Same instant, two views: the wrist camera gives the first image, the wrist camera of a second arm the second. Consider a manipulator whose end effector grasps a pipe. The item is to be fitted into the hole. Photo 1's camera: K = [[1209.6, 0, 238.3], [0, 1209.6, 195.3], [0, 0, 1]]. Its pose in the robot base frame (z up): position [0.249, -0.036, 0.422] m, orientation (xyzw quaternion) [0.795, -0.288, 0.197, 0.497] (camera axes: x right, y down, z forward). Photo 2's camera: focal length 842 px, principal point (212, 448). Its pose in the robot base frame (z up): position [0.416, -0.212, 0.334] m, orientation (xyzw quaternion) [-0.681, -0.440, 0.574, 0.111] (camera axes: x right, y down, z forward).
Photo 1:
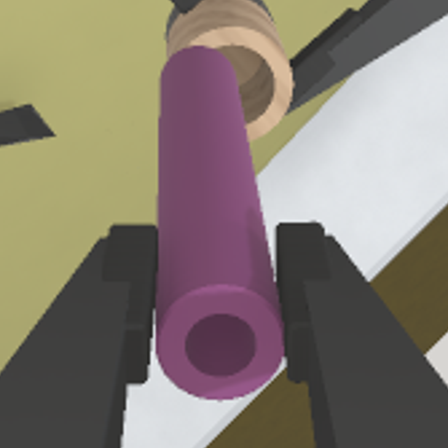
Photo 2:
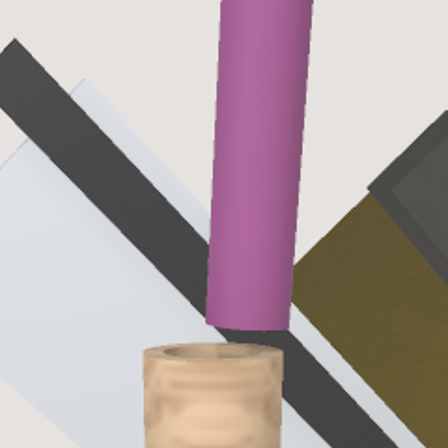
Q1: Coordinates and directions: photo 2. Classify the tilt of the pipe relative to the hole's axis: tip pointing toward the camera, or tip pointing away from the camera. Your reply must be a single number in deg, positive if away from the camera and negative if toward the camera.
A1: +1
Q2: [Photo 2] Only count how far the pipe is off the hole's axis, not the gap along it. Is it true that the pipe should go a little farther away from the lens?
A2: No
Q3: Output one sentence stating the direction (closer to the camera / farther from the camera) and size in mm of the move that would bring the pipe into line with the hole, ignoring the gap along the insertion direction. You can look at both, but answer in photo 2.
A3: Move it 4.1 mm closer to the camera.
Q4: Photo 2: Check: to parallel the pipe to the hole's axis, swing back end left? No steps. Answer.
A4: yes
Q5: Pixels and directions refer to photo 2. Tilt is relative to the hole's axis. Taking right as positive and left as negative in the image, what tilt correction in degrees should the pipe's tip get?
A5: 3°
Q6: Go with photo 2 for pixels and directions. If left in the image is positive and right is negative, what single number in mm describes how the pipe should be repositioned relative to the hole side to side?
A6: +6.5 mm
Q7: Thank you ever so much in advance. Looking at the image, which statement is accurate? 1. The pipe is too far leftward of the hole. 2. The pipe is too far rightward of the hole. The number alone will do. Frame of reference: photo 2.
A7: 2
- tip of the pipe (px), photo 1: (198, 83)
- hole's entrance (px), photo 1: (231, 86)
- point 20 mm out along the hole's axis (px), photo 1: (239, 120)
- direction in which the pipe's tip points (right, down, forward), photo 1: [-0.06, -0.37, 0.93]
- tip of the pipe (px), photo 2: (247, 325)
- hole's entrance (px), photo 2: (212, 351)
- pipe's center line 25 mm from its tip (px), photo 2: (255, 186)
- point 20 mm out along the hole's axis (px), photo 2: (212, 240)
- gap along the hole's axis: 4.5 mm
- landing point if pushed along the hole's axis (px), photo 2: (247, 348)
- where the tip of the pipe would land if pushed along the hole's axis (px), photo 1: (197, 76)
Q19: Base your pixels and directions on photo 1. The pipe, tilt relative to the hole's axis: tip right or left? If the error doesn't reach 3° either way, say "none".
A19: none
